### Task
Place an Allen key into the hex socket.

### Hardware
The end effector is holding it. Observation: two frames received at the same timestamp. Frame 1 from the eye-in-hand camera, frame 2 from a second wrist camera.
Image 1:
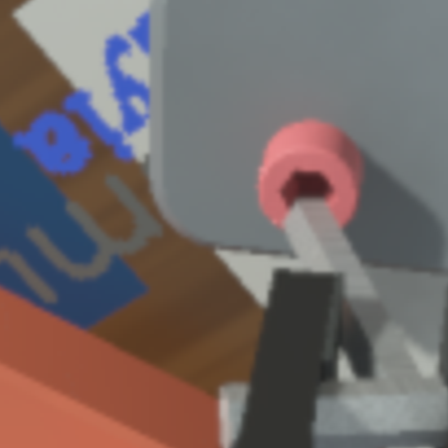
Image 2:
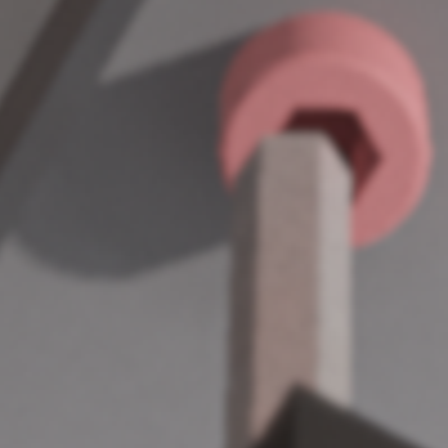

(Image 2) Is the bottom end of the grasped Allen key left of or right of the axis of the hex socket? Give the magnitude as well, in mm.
Left, 1.9 mm
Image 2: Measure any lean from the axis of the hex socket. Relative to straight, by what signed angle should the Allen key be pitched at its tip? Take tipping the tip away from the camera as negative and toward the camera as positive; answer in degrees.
-17.4°
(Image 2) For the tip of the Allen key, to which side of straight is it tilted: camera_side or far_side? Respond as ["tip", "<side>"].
["tip", "camera_side"]
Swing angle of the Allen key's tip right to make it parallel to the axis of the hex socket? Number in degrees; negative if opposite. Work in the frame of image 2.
-1.4
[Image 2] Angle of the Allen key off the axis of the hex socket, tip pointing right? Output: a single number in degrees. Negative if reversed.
1.4
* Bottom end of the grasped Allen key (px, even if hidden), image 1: [309, 222]
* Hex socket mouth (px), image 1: [308, 194]
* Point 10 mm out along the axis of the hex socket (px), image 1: [300, 234]
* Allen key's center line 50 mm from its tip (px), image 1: [408, 415]
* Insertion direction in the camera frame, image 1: [0.02, -0.60, 0.80]
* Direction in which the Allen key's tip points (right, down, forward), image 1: [-0.26, -0.49, 0.83]
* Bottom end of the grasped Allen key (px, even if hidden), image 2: [291, 170]
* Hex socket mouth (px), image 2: [324, 156]
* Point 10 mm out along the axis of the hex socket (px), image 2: [326, 223]
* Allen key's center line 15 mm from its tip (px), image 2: [288, 346]
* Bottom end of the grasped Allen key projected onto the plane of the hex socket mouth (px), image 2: [291, 148]
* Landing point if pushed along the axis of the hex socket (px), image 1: [311, 208]
